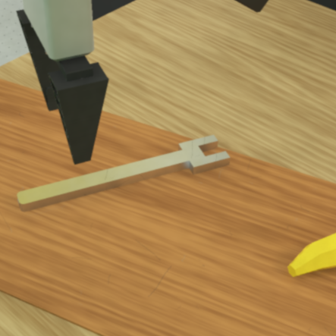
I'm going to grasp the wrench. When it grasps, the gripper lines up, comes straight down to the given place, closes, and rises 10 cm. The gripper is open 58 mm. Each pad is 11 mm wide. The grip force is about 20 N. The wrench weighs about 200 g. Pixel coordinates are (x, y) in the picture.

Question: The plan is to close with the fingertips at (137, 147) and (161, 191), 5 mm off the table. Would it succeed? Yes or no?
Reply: Yes
